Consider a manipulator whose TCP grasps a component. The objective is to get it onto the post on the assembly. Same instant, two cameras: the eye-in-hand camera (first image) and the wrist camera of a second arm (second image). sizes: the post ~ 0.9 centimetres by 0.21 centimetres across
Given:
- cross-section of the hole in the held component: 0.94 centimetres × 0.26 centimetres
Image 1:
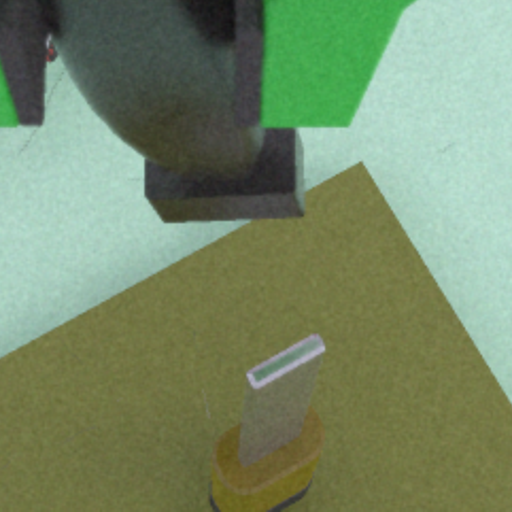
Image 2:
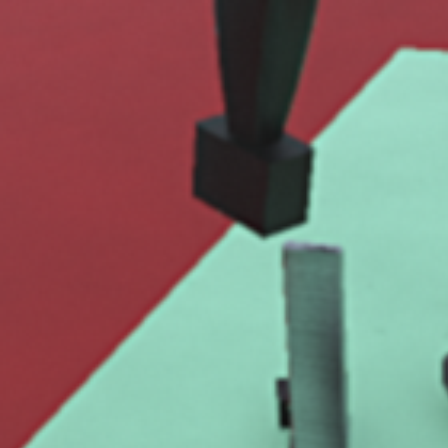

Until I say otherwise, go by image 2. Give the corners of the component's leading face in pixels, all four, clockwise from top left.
[189, 196], [235, 181], [309, 224], [263, 241]

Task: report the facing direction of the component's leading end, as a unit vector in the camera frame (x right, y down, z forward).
[-0.05, 0.86, 0.51]

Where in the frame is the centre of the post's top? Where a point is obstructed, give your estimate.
[311, 244]

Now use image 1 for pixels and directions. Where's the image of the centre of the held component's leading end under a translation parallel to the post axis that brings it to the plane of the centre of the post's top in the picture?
[231, 215]

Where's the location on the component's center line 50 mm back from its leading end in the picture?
[156, 30]

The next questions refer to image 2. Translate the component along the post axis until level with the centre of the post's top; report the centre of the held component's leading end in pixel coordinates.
[254, 294]

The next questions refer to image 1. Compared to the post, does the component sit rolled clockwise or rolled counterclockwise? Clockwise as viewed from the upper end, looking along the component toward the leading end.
Clockwise

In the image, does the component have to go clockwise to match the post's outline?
No.

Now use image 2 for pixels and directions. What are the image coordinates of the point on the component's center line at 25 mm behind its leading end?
[262, 31]

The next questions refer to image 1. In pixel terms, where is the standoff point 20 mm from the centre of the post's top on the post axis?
[294, 318]

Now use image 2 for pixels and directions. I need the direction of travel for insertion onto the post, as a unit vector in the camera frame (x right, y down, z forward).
[0.08, 0.89, 0.45]

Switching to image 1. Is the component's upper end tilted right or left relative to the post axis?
Left

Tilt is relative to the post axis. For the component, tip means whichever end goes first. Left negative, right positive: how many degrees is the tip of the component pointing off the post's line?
8°

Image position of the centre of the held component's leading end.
[232, 182]

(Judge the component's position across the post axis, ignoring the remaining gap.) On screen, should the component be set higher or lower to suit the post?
lower

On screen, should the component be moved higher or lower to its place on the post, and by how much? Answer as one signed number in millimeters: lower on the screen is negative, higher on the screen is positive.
-15.9 mm

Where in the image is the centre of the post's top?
[286, 360]

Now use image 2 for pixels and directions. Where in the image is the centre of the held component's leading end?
[248, 210]

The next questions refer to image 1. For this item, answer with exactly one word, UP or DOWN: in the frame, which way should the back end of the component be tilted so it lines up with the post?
UP

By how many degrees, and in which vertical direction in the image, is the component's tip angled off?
3° up

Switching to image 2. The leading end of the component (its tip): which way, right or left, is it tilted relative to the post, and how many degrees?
Left, 7°

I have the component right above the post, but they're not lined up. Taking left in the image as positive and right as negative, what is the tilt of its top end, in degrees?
-7°

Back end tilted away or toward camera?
toward
